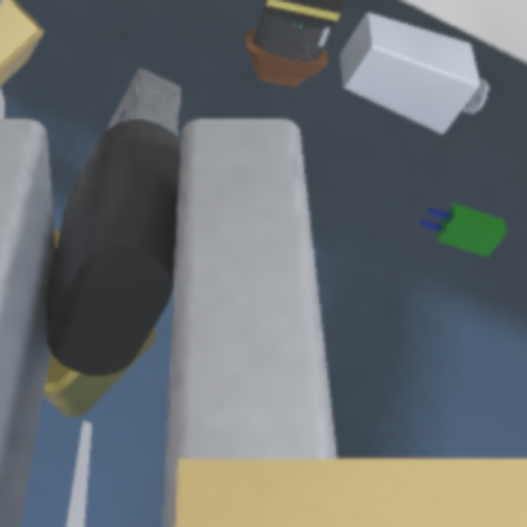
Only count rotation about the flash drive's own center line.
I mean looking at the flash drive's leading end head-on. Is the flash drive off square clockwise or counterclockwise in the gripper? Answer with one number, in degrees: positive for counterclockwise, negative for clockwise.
+27
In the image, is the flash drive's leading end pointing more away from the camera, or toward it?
away
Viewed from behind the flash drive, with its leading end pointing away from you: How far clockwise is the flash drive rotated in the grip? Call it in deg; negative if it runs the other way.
+27
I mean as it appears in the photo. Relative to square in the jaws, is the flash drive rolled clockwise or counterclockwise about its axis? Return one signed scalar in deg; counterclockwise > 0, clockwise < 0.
-27
